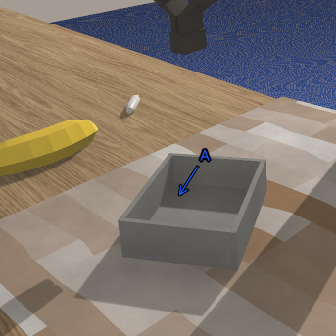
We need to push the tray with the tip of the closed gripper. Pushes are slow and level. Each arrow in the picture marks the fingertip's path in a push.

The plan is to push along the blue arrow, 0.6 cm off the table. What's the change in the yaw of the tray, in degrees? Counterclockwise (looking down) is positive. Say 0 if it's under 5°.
15
